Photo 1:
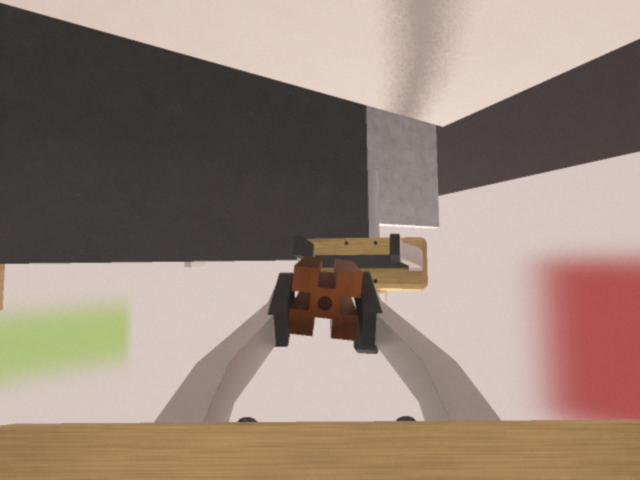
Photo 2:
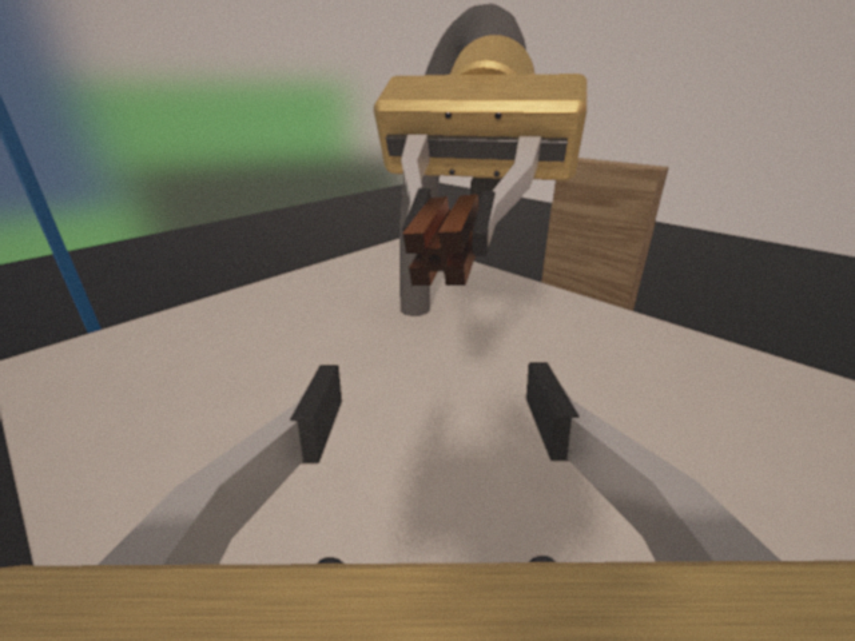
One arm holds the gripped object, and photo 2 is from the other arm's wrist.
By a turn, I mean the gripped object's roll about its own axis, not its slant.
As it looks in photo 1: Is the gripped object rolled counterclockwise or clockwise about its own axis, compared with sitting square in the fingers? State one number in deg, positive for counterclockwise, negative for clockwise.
-7

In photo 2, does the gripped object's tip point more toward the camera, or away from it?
Toward

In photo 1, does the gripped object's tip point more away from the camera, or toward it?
Away
